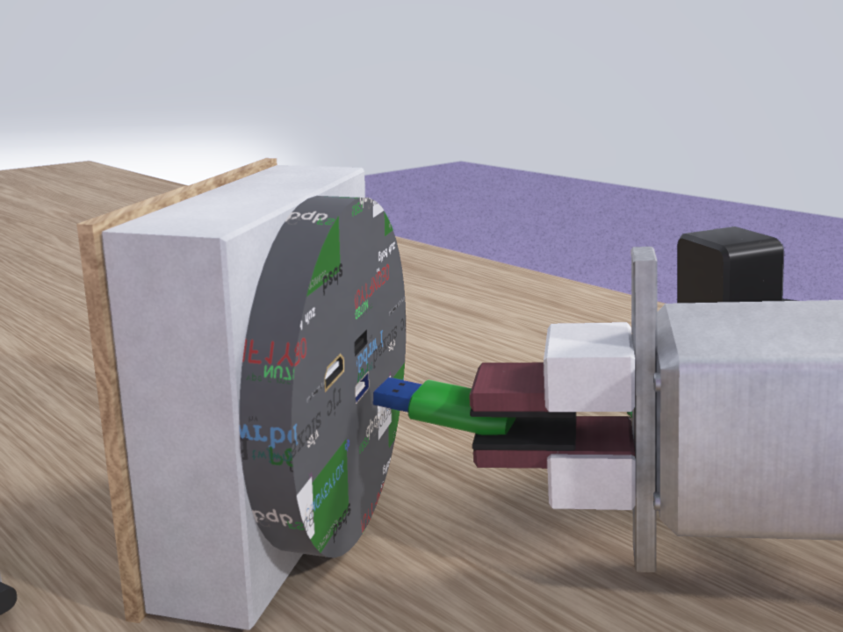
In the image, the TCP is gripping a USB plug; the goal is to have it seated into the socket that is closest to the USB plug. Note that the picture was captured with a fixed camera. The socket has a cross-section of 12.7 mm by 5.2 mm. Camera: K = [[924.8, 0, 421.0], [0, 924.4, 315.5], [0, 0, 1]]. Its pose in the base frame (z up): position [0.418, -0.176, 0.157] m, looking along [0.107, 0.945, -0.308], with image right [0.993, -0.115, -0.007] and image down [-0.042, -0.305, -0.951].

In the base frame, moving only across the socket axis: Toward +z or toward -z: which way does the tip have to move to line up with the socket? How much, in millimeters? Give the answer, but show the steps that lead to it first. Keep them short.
Move toward the bottom of the picture ≈ -0.5 mm, along [-0.14, -0.37, -0.92]
Move further from the camera ≈ 0.9 mm, along [0.33, 0.86, -0.40]
z: -0.5 × -0.92 + 0.9 × -0.4 = 0.1 mm
Final answer: +z, 0.1 mm
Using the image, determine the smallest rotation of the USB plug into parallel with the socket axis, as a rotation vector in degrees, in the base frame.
[-2, -4, 5]
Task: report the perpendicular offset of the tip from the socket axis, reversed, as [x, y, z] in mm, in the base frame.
[0.4, 1.0, 0.1]
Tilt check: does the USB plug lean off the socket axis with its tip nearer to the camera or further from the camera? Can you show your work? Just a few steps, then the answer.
If it were straight, the USB plug would be seen about 74° from end-on
It's seen about 71° from end-on
Its rear end leans 74 - 71 = 3° nearer to the camera, so its tip points further from the camera
Final answer: further
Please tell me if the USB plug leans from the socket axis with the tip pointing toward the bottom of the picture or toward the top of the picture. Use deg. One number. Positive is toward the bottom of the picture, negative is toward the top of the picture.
-6
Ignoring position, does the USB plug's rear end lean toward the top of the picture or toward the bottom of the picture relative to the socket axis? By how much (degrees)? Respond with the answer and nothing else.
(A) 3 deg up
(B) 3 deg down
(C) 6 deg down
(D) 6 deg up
C
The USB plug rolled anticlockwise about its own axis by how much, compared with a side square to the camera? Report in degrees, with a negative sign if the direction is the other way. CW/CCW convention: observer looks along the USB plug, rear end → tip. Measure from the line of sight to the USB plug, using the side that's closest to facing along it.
26
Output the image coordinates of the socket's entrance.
(362, 387)
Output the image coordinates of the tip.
(380, 390)
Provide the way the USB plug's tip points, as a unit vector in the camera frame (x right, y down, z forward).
[-0.94, -0.17, 0.30]
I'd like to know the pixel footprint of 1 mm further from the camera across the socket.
1.0
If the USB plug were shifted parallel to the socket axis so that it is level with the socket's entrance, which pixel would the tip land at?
(361, 388)
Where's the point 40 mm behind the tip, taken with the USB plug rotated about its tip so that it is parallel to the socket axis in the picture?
(513, 403)
